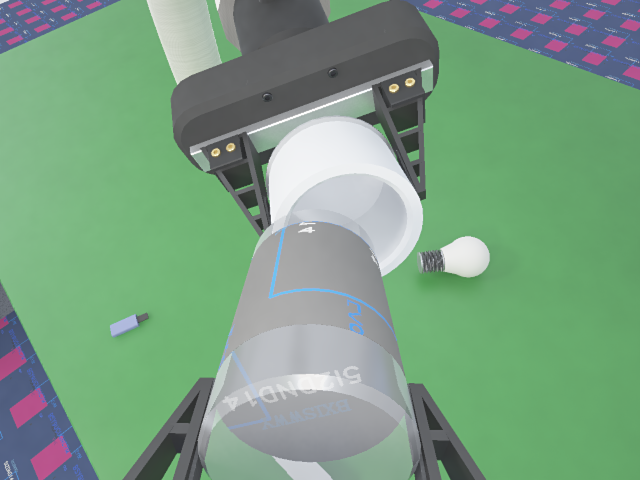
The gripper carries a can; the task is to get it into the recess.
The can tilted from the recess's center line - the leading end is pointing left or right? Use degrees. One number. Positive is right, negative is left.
6
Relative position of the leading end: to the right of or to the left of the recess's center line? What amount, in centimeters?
Left, 1.68 cm
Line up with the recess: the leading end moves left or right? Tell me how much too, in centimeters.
Right, 1.68 cm
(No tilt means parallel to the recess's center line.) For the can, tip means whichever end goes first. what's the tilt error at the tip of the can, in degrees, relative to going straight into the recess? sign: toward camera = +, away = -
-11°
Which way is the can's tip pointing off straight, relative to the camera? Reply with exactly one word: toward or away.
away
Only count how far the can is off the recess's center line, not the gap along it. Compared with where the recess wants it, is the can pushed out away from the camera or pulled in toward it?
Pushed out
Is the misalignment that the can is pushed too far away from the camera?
Yes
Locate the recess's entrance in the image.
(348, 232)
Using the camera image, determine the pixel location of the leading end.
(315, 263)
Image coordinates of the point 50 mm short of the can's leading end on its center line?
(312, 347)
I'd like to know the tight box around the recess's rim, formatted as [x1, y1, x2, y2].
[287, 177, 408, 278]
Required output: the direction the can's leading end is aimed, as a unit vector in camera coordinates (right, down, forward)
[0.01, -0.46, 0.89]
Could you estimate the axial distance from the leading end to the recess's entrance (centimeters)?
1.15 cm
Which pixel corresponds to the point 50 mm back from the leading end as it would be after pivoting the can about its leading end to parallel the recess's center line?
(334, 365)
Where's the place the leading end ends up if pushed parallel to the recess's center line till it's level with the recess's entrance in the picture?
(312, 246)
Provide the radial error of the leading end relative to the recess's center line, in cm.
1.70 cm
